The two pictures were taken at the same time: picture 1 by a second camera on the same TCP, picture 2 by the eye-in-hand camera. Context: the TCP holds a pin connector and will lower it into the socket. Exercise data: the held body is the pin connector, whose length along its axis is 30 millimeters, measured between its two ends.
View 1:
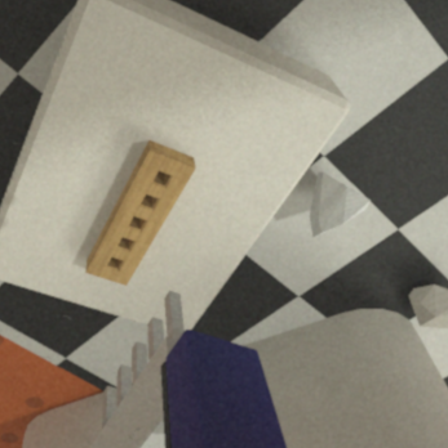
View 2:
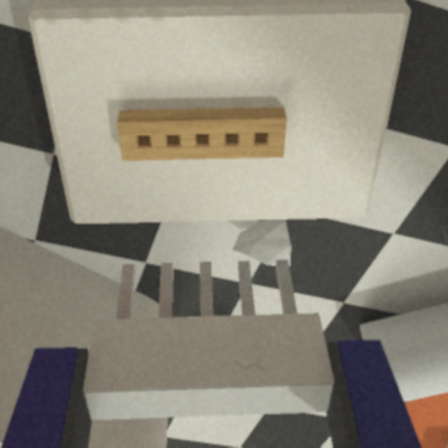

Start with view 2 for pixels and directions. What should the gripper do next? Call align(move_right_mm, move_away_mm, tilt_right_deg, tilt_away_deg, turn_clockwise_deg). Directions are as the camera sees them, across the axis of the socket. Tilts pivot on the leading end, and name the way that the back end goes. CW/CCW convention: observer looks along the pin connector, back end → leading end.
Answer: align(-0.2, 0.1, 0, 0, 0)
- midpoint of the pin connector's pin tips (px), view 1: (139, 346)
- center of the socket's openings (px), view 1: (137, 223)
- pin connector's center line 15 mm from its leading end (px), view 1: (140, 406)
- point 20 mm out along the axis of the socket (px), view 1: (137, 271)
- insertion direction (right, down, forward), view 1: [-0.02, -0.58, 0.81]
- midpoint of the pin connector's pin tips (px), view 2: (205, 265)
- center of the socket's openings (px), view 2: (202, 140)
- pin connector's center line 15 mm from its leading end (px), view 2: (207, 327)
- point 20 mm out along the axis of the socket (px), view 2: (203, 189)
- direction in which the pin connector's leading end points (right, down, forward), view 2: [-0.03, -0.58, 0.81]
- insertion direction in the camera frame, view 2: [-0.02, -0.58, 0.81]
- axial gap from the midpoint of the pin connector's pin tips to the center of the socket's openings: 44.2 mm
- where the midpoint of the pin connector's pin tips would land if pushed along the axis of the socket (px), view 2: (203, 140)
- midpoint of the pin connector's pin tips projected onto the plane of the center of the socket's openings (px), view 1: (137, 223)
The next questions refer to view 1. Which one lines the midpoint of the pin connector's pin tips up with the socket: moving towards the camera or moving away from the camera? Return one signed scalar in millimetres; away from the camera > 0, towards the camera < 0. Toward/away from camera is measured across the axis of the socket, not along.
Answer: 0.2
